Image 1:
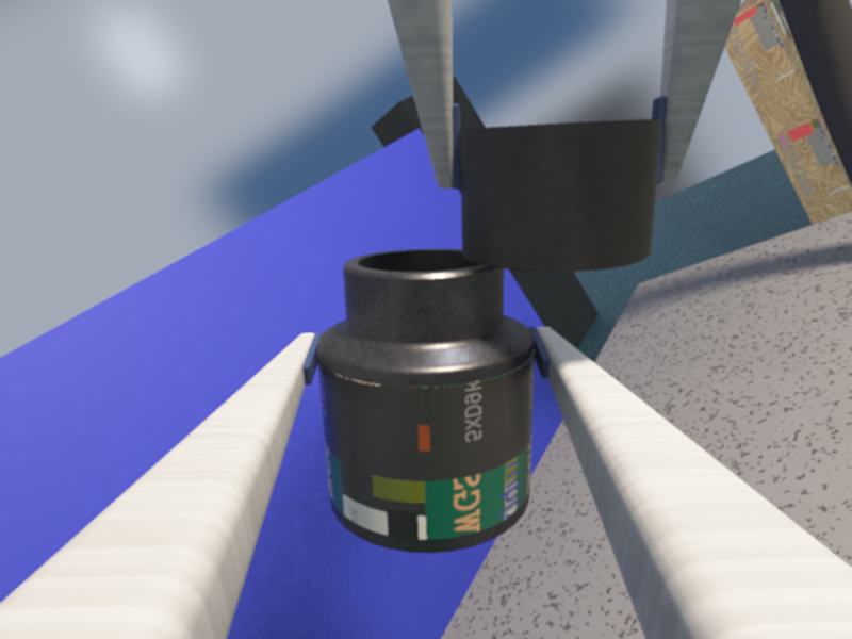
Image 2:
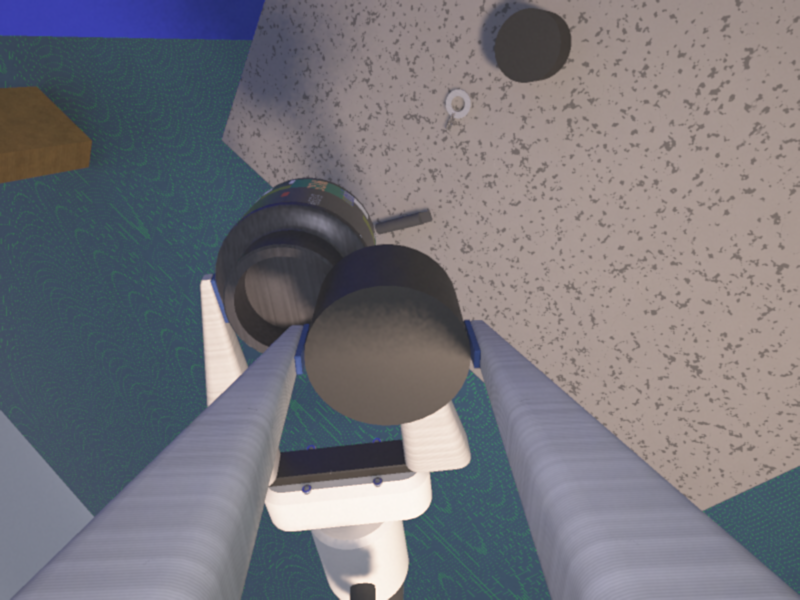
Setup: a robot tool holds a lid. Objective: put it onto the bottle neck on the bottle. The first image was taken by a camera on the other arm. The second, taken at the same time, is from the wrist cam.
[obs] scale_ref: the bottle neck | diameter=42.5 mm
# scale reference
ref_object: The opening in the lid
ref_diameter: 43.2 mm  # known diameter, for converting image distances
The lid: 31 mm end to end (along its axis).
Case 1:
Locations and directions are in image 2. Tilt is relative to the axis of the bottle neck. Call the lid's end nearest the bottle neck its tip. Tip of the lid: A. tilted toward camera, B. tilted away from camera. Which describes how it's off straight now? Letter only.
A

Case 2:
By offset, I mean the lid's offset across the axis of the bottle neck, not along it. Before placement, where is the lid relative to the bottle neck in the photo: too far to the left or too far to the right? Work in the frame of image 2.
It's too far to the right.

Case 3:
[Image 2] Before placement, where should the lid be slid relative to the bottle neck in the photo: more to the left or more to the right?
It should be slid more to the left.

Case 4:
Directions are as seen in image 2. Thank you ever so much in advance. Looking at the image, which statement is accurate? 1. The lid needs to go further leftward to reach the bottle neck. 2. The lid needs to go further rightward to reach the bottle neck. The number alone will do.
1
